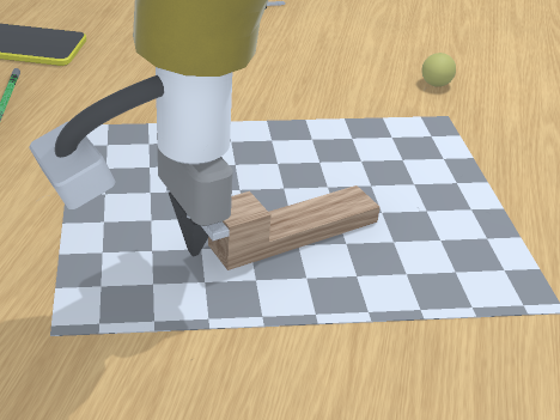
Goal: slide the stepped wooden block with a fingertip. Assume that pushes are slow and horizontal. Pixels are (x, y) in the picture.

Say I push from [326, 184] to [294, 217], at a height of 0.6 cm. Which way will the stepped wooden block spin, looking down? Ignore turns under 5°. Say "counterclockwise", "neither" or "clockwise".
clockwise
